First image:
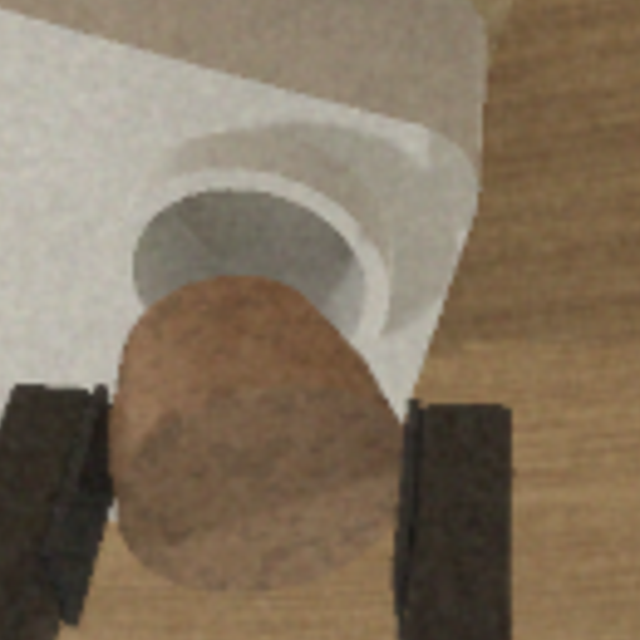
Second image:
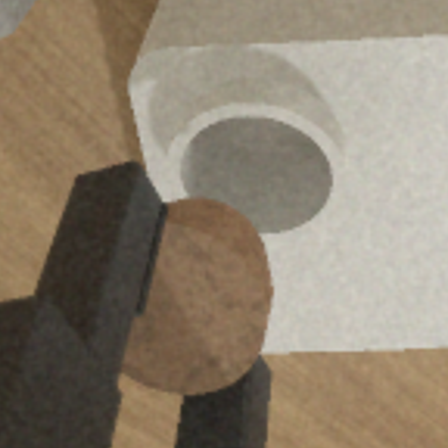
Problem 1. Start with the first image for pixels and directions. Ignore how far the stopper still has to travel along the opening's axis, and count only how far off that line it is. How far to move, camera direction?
8 mm away from the camera.
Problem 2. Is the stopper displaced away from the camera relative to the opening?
No
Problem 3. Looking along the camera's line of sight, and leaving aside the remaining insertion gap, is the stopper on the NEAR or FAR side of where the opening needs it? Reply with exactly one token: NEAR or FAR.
NEAR
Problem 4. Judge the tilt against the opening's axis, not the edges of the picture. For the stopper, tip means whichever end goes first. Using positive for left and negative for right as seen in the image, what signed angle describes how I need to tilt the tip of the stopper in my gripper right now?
-20°
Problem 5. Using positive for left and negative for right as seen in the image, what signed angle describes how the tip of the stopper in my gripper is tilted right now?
20°
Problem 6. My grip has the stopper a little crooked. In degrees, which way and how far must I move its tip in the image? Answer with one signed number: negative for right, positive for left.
-20°
